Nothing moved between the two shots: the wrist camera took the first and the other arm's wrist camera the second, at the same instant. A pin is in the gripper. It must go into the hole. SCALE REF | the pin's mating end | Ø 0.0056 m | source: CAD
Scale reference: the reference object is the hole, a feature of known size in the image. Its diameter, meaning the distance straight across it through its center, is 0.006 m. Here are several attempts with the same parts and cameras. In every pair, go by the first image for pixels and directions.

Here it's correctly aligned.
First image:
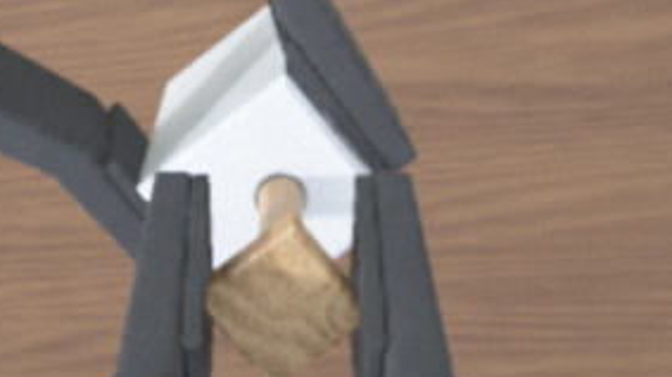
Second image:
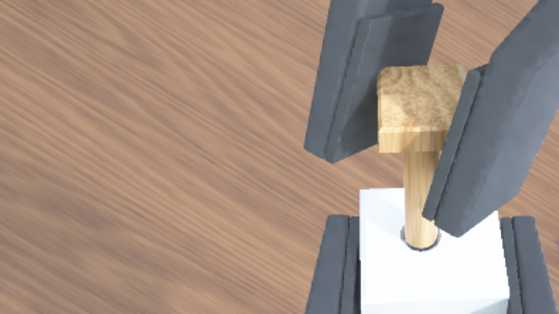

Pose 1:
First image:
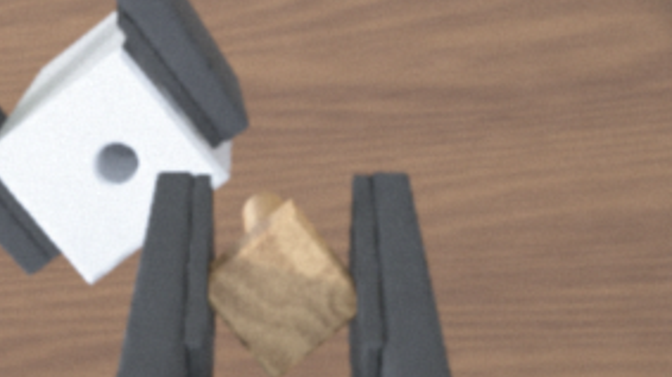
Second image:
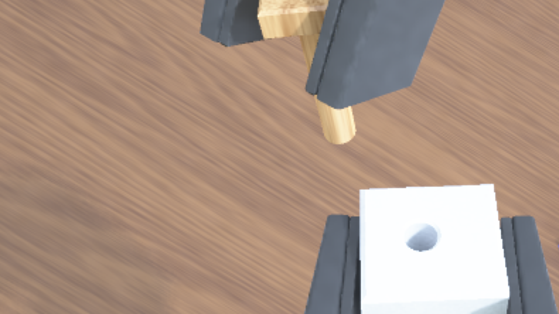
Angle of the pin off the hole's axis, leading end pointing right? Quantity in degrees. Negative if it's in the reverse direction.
-2.0

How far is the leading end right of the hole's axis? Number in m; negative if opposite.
0.0203

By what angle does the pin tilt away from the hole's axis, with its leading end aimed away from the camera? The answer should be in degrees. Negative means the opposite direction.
4.8

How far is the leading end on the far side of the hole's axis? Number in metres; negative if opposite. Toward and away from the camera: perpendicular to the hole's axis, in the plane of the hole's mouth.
0.0003
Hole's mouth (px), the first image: (117, 164)
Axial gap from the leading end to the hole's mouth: 0.0107 m

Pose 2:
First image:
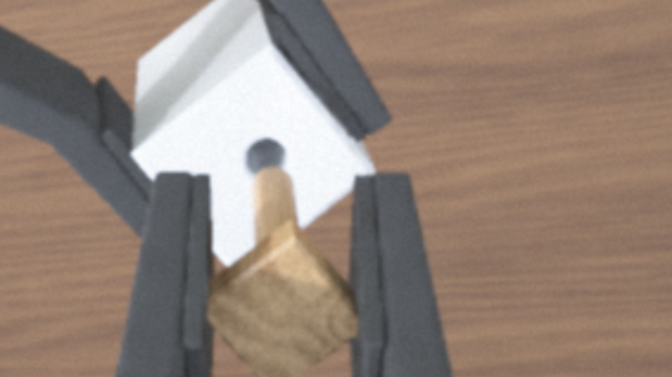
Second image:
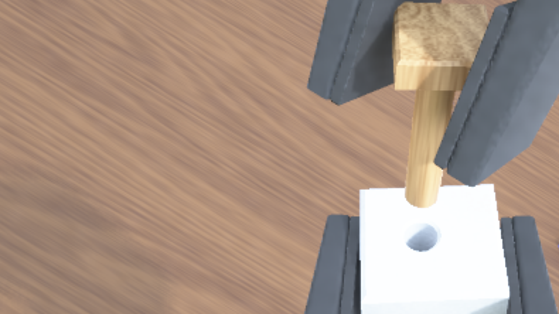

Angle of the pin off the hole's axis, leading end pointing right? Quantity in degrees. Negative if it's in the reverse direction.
3.4

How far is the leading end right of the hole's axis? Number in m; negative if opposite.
-0.0001

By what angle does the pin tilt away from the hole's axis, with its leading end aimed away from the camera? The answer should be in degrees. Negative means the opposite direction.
-3.2

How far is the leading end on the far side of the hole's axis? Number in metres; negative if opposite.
-0.0001
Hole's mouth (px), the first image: (267, 160)
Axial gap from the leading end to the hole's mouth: 0.0116 m

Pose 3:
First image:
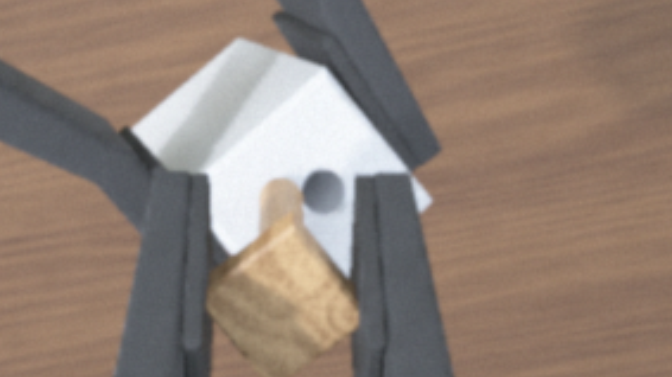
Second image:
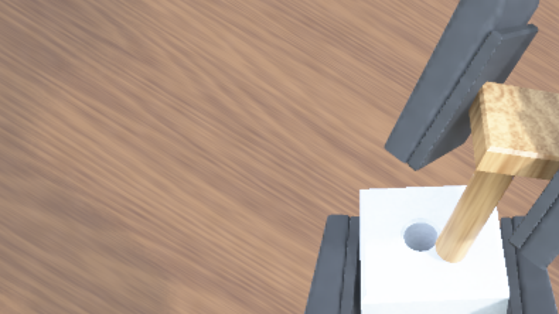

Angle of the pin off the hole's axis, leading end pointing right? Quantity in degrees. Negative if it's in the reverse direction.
13.3

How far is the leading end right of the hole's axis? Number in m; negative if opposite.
-0.0061

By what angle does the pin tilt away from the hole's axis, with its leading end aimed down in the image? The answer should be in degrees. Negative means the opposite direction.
-8.4

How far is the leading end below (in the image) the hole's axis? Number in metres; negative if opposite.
0.0003
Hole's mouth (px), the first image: (324, 192)
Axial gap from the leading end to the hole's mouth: 0.0009 m

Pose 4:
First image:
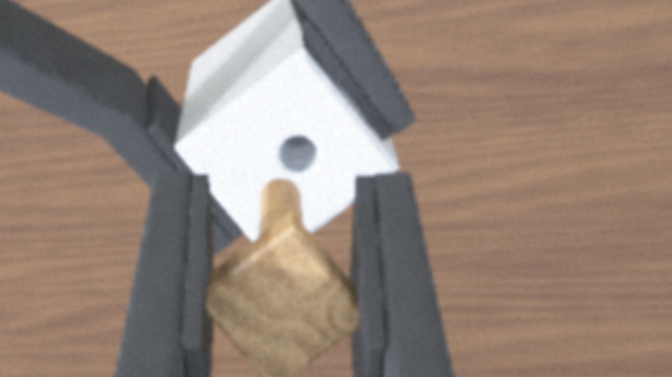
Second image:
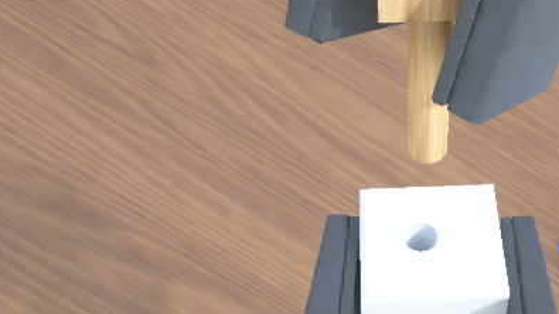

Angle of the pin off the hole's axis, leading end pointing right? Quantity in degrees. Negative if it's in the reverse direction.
0.3

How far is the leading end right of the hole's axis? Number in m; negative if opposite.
-0.0028

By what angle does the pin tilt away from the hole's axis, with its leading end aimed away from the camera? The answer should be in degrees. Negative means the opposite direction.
0.0

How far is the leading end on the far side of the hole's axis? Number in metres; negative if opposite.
-0.0033
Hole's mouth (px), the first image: (298, 155)
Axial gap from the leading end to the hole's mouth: 0.0281 m

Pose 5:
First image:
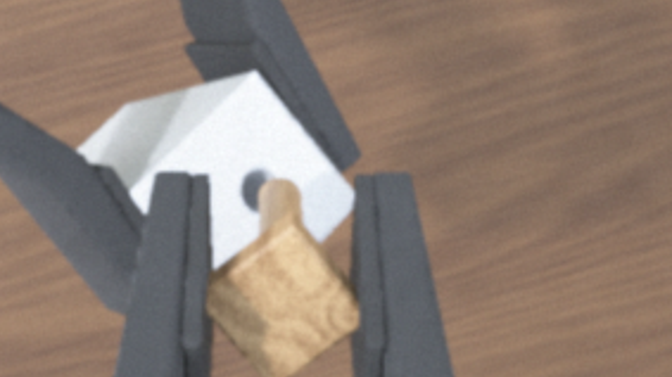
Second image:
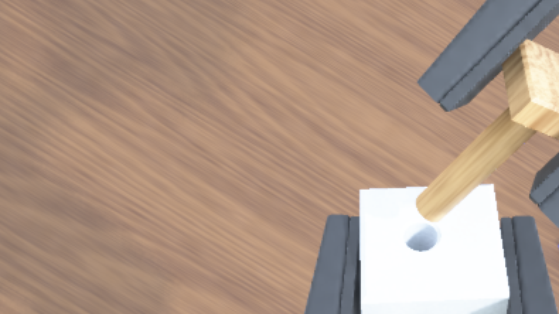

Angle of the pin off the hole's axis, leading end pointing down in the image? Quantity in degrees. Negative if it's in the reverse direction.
-19.2

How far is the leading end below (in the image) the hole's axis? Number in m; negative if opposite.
0.0010

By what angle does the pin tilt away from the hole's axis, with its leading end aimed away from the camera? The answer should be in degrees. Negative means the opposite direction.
26.1

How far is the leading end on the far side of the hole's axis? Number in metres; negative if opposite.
-0.0010
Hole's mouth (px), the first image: (263, 191)
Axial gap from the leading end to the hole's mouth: 0.0074 m
